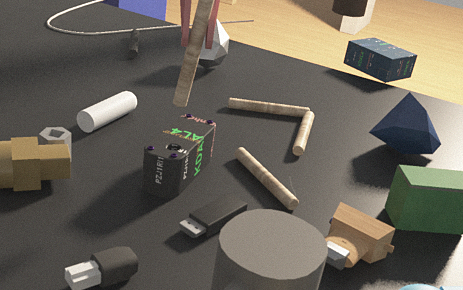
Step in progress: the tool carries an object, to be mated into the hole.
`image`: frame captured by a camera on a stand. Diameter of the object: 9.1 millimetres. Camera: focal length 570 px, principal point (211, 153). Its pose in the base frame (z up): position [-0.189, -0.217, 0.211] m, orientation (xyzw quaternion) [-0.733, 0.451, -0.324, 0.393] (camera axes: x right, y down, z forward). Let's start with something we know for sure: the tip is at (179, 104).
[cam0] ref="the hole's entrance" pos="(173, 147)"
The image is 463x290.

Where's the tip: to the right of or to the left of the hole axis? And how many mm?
right, 1 mm
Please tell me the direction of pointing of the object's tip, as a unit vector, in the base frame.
[-0.07, 0.12, -0.99]
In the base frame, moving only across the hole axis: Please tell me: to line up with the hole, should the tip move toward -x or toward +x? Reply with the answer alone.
-x
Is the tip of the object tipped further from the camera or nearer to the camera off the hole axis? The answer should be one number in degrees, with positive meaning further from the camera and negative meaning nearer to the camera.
-1.0
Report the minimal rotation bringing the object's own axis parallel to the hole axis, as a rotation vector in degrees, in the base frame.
[-7, -4, 0]
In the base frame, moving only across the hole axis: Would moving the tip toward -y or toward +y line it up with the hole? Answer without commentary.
-y
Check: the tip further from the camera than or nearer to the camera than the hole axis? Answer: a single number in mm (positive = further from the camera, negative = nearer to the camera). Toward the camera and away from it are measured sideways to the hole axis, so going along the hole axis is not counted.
8
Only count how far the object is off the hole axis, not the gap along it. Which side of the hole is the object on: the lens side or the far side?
the far side
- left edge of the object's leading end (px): (173, 103)
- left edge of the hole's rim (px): (166, 146)
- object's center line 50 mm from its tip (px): (198, 31)
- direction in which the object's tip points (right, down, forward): [-0.26, 0.85, 0.45]
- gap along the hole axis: 27 mm
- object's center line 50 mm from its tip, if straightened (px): (187, 29)
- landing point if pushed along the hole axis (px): (175, 141)
